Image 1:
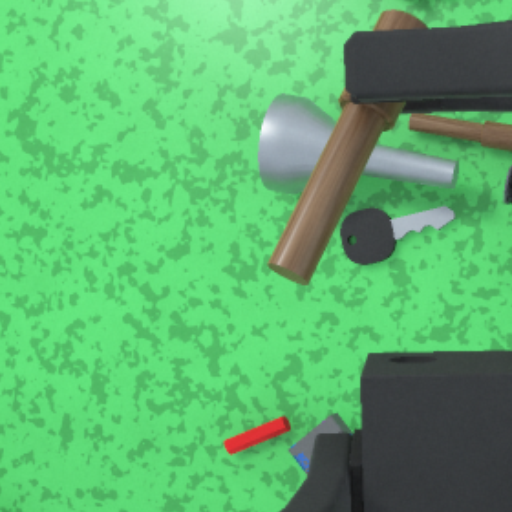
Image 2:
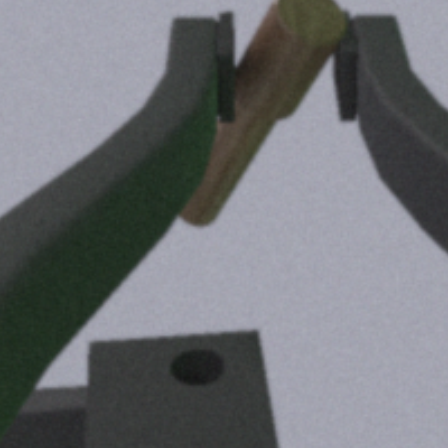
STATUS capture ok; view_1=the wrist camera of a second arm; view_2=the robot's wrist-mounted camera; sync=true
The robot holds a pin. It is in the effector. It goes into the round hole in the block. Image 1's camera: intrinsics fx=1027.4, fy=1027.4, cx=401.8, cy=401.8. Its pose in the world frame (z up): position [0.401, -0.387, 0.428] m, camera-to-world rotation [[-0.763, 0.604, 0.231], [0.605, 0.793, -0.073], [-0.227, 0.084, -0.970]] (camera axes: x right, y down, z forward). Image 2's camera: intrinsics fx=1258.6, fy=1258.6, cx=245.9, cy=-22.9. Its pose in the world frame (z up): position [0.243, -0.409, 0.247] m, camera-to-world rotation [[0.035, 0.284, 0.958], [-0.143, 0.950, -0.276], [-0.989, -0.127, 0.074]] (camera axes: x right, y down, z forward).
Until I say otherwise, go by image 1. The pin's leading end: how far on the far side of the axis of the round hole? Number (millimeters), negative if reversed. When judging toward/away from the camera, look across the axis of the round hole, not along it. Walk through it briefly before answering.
Image 1: tip at (287, 274), round hole at (412, 359)
Image 2: tip at (196, 205), round hole at (197, 367)
Let g be the gap along the axis, d the offset away from image 1's camera, and s the offset to the right in image 1
s ≈ -20.4 mm
In image 1 it looks 14.6 mm out along the axis: 0.99 g + 0.14 d + 0.01 s = 14.6
In image 2 it looks 0.5 mm across the axis (right is positive): 0.99 d + 0.11 s = 0.5
Solving: g = 14.6 mm, d = 2.8 mm
Answer: 2.8
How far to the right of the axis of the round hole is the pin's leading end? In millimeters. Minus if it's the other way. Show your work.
Tip at (287, 274), round hole at (412, 359)
Gap along the axis ≈ 14.5 mm
Pushed straight in, it lands at (291, 360)
Its miss has a component of 121.5 px left
Scale that way ≈ 5.95 px/mm
Offset = 121.5 / 5.95 = 20.4 mm
Answer: -20.4
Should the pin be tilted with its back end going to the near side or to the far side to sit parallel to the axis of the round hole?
near side
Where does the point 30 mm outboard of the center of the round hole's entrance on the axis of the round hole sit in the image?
(409, 176)
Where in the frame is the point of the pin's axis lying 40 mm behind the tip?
(387, 68)
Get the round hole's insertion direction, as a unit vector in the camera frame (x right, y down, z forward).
[0.02, 0.98, 0.18]
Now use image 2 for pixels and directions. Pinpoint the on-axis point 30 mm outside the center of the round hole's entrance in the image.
(192, 189)
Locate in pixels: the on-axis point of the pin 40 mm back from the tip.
(288, 51)
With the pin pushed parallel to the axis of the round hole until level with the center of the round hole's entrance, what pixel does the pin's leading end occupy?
(198, 283)
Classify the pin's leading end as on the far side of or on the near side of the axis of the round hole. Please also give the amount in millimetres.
far side, 20.6 mm
